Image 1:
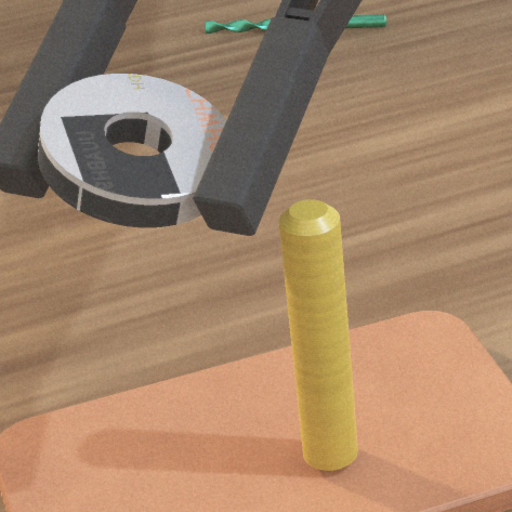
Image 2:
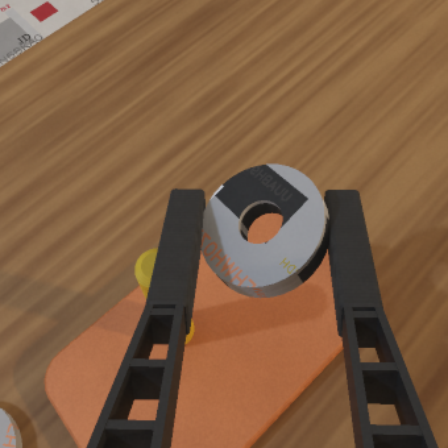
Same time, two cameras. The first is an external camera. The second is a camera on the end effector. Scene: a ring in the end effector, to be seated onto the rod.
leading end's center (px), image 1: (134, 164)
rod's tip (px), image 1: (308, 209)
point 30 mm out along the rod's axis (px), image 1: (294, 56)
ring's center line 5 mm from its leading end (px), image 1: (137, 142)
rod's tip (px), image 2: (154, 265)
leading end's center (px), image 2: (268, 234)
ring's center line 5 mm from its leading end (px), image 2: (262, 225)
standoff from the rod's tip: 7.3 mm
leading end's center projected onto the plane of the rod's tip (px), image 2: (269, 245)
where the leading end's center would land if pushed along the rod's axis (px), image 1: (140, 199)
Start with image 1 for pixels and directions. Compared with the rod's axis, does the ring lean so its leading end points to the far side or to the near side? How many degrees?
far side, 11.5°
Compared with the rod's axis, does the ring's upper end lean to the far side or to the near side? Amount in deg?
near side, 11.5°
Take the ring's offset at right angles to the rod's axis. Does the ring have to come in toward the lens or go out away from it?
in
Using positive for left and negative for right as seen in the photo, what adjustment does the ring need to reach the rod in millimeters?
-29.4 mm
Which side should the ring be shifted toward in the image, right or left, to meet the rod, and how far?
Right, 29.4 mm
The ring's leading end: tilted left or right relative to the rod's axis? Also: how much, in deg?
left, 14.0°
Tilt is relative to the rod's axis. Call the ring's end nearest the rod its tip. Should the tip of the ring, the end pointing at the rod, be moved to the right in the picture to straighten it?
Yes
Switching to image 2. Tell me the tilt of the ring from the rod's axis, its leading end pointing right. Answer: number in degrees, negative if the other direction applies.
16.7
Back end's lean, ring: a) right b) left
b
